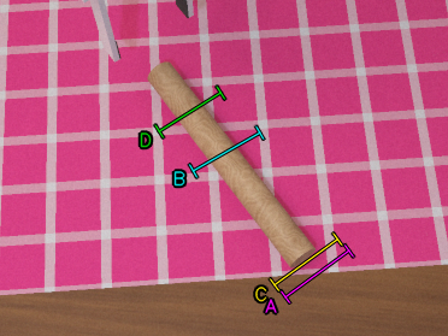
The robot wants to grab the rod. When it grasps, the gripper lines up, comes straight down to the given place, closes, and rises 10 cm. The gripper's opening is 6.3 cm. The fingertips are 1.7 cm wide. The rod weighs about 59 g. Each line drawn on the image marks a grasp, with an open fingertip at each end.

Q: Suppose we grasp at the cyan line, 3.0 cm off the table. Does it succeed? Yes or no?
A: No
